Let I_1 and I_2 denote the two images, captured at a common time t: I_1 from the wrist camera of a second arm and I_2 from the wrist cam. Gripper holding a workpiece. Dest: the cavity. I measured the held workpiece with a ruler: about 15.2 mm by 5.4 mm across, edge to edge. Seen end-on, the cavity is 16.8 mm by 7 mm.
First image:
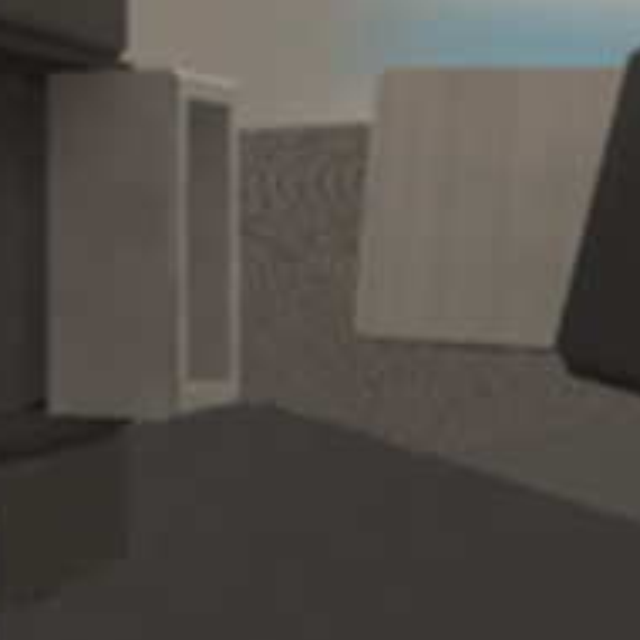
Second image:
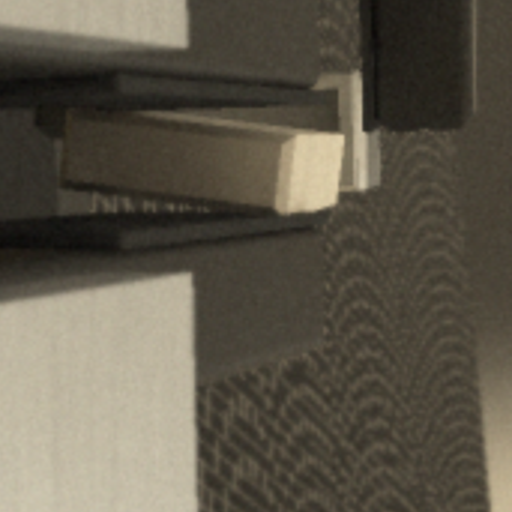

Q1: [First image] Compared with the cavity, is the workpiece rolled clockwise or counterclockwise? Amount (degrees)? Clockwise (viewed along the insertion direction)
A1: 8° clockwise
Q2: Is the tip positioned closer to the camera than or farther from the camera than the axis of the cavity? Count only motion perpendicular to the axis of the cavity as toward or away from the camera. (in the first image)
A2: Farther
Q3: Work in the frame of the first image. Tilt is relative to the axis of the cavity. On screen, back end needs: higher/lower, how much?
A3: Higher, 2°
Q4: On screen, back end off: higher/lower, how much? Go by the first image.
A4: Lower, 2°
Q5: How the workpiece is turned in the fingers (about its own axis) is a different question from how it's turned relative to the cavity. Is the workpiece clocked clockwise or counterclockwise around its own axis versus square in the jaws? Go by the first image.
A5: Clockwise
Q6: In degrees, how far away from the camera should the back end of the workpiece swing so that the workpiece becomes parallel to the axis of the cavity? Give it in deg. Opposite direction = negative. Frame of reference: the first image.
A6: 0
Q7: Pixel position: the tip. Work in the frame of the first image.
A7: [374, 208]
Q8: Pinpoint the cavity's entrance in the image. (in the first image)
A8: [209, 243]
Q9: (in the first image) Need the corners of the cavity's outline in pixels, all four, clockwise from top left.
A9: [186, 96], [231, 104], [231, 382], [186, 390]
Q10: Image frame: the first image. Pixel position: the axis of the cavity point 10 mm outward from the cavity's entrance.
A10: [374, 243]
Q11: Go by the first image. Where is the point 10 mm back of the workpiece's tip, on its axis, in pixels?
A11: [551, 213]
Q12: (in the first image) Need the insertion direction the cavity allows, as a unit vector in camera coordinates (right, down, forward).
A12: [-0.89, 0.00, 0.45]
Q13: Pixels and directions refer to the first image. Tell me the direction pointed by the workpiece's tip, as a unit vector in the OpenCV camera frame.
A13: [-0.90, -0.04, 0.44]
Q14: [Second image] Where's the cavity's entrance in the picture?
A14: [239, 133]
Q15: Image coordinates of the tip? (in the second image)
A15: [246, 156]
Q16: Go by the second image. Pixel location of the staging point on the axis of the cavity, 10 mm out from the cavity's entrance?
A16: [218, 132]
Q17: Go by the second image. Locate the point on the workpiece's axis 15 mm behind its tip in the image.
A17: [203, 160]
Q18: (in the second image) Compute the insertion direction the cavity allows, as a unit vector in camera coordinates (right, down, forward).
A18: [0.15, -0.03, 0.99]
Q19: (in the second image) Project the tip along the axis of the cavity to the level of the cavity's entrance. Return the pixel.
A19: [263, 156]
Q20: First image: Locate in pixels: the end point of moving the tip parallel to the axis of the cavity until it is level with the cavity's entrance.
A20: [221, 209]
